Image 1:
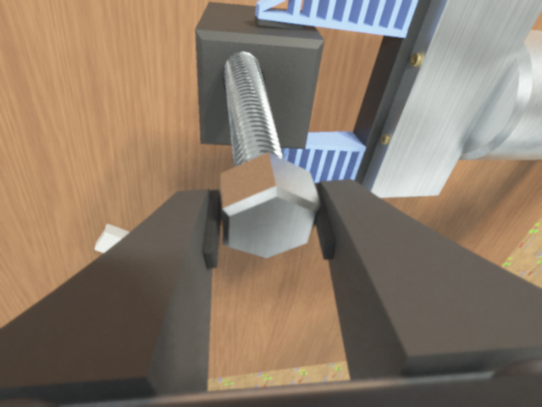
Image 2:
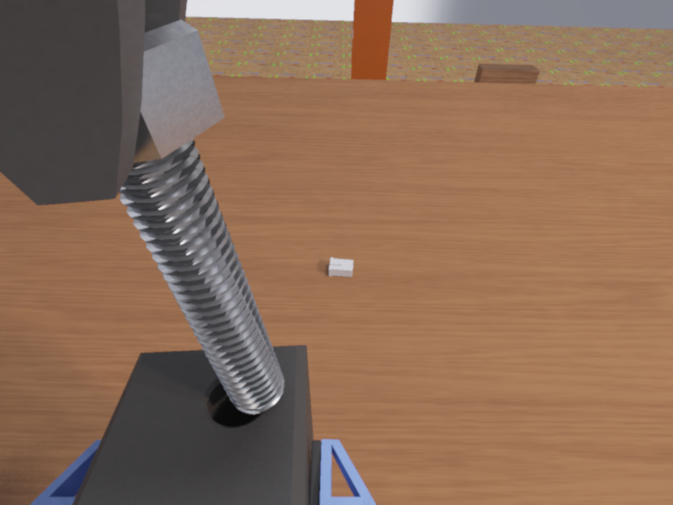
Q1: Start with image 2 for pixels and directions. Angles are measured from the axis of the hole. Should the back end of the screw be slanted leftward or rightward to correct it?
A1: It should be slanted rightward.

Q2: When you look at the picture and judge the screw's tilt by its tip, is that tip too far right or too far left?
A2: The tip is too far right.

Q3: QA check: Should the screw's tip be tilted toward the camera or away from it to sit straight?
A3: The tip should be tilted 3° toward the camera.

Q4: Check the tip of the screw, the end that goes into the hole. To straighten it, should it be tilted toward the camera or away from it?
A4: Toward the camera

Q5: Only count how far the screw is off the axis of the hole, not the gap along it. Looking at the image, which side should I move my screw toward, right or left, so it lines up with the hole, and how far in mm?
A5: Left, 4.6 mm

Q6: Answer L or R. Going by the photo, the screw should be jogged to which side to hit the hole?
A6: L
